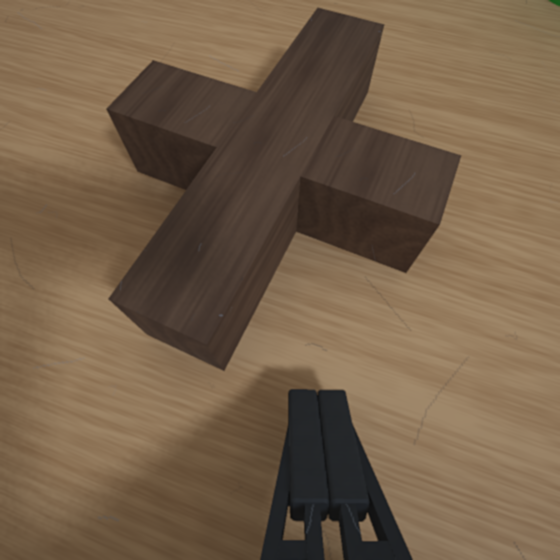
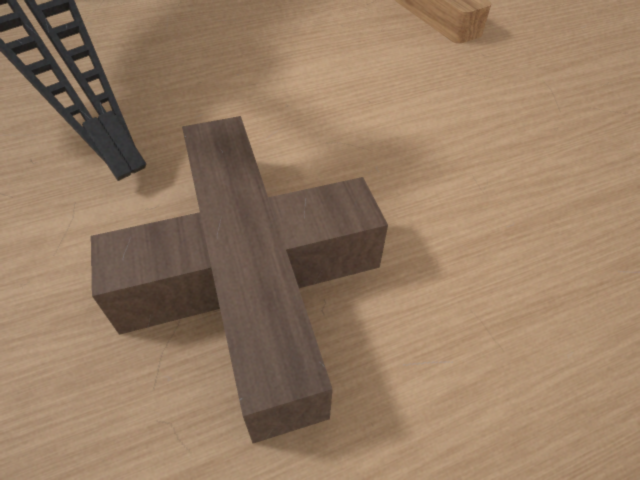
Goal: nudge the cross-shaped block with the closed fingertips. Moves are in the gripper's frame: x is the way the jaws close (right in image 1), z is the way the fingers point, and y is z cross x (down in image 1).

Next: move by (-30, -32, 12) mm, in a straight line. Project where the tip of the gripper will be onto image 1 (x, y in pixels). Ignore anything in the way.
(203, 273)

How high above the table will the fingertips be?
28 mm

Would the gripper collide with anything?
Yes.
